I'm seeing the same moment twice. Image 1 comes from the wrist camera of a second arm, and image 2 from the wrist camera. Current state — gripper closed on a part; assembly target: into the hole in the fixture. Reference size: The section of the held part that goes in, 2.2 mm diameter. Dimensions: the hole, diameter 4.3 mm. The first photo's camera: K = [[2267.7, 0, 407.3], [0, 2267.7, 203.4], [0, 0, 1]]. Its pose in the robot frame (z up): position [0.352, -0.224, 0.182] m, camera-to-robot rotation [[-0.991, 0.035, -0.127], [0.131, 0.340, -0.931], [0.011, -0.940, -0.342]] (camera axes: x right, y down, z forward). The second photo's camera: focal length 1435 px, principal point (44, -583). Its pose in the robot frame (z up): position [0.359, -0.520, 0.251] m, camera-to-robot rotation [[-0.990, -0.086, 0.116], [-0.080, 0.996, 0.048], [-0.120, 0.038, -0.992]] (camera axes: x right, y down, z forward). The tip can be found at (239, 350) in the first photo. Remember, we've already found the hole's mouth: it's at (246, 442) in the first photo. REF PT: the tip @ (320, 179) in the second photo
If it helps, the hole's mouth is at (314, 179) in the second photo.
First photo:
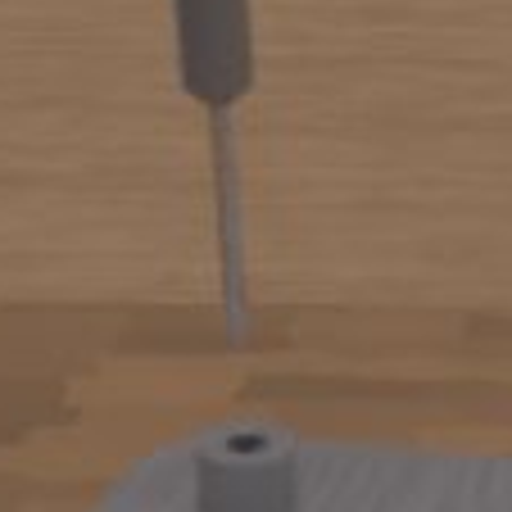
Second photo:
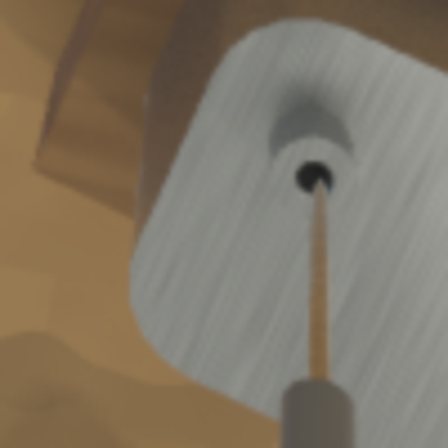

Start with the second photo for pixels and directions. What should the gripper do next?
Swing the part's back end 5 deg to the right and 9 deg nearer to the camera, pivoting on its tip. Move the part 4.5 mm further from the camera. Then guide it straight in.
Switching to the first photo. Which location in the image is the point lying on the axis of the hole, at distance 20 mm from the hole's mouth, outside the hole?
(243, 252)
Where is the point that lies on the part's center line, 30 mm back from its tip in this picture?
(218, 79)
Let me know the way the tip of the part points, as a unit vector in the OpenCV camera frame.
[0.03, 0.87, 0.50]
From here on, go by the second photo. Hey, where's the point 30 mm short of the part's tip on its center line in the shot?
(318, 412)
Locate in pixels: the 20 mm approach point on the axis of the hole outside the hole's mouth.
(327, 289)
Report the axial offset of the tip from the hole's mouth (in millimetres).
7.9 mm
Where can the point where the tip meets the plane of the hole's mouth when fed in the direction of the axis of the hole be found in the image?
(315, 141)
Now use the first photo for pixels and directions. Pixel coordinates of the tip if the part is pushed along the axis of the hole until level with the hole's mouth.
(240, 422)
